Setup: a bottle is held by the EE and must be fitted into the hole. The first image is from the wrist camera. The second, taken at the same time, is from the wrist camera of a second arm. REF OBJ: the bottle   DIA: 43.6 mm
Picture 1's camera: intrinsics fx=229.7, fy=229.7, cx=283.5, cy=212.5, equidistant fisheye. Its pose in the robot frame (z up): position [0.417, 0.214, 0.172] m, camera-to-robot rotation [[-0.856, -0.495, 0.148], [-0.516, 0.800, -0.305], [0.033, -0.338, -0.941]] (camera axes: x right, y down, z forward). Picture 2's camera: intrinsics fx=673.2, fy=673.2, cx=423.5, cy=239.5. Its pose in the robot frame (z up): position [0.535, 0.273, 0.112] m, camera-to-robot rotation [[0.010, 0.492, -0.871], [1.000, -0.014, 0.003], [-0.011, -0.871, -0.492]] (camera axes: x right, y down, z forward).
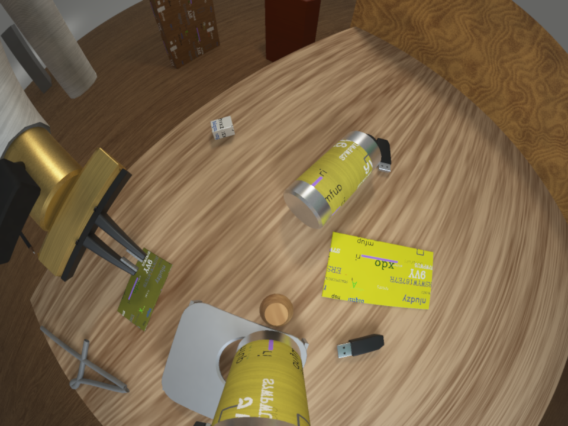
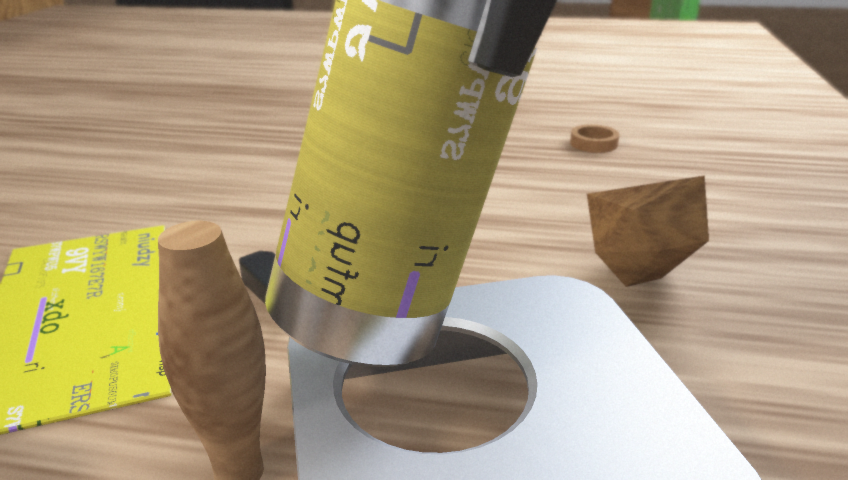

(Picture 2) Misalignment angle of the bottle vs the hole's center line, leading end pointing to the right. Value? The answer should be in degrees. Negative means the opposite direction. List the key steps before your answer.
Leading end at (351, 321)
50 mm back along its center line: (406, 130)
If it were straight, that would be at (336, 130)
The difference has a component of 69.8 px to the right
At about 4.58 px/mm, that's 69.8 / 4.58 = 15.2 mm
Its rear end leans asin(15.2 / 50) = 18° that way, so its leading end points to the left
Answer: -18

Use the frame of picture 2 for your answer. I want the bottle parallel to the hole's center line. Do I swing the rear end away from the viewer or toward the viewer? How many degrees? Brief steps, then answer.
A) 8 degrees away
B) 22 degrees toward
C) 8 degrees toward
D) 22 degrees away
If it were straight, the bottle would be seen about 54° from end-on
It's seen about 62° from end-on
Its rear end leans 62 - 54 = 8° away from the viewer, so its leading end points toward the viewer
Answer: C

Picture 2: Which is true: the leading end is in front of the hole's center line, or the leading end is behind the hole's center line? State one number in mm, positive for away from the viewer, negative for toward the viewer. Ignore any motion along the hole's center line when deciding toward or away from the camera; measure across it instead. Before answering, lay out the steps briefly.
Picture 2: leading end at (351, 321), hole at (434, 376)
Picture 1: leading end at (268, 355), hole at (248, 367)
Let g be the gap along the axis, d the offset away from picture 2's camera, and s the offset to the right in picture 2
s ≈ -20.4 mm
In picture 2 it looks 13.5 mm out along the axis: 0.76 g + 0.65 d + 0.05 s = 13.5
In picture 1 it looks 9.7 mm across the axis (right is positive): 0.99 d - 0.16 s = 9.7
Solving: g = 13.5 mm, d = 6.5 mm
Answer: +6.5

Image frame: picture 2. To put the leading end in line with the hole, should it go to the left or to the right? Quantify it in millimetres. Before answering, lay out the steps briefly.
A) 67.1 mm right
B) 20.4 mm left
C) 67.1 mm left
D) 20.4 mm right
Leading end at (351, 321), hole at (434, 376)
Gap along the axis ≈ 13.7 mm
Pushed straight in, it lands at (354, 363)
Its miss has a component of 79.6 px to the left
Scale that way ≈ 3.91 px/mm
Offset = 79.6 / 3.91 = 20.4 mm
Answer: D
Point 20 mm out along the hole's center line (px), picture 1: (245, 376)
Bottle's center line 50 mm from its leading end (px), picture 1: (263, 406)
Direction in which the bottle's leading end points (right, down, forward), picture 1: [-0.01, 0.01, 1.00]
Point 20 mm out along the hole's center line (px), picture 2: (434, 311)
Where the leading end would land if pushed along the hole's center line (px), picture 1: (269, 350)

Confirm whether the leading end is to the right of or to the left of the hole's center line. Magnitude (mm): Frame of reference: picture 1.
Right, 11.3 mm

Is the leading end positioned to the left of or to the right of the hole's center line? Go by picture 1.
Right

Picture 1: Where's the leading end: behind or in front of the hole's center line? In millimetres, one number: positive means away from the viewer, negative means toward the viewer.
-18.1

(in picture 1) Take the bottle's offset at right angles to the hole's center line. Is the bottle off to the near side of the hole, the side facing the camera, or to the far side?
near

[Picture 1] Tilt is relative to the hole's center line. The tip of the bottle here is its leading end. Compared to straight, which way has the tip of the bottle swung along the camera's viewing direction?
Toward the camera

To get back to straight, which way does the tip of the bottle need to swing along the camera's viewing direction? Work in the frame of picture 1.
Away from the camera
